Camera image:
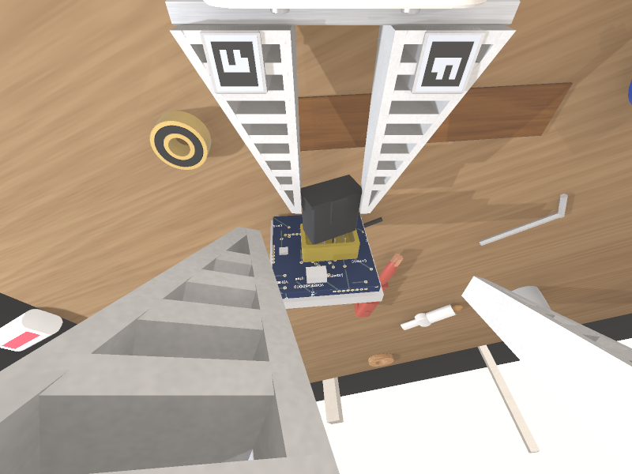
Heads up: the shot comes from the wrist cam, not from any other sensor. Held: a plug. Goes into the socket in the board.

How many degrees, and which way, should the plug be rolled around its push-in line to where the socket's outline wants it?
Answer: 20° clockwise.
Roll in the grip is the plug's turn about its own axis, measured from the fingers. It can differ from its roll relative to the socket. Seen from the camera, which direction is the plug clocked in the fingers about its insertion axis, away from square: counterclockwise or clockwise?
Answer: counterclockwise
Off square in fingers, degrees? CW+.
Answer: -25°
